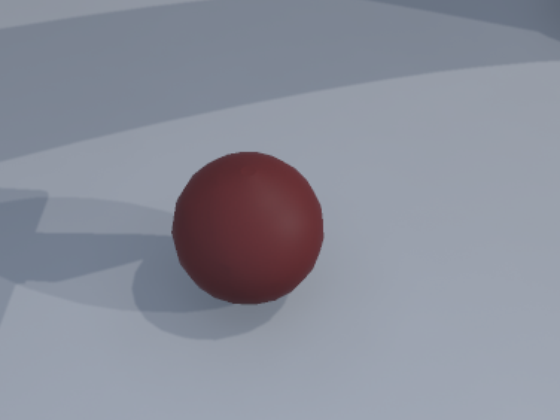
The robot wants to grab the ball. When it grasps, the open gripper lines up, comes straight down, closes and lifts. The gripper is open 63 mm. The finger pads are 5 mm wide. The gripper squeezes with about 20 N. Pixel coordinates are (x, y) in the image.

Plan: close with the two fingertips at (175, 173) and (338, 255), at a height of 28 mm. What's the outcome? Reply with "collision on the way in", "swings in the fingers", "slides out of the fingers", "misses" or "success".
success
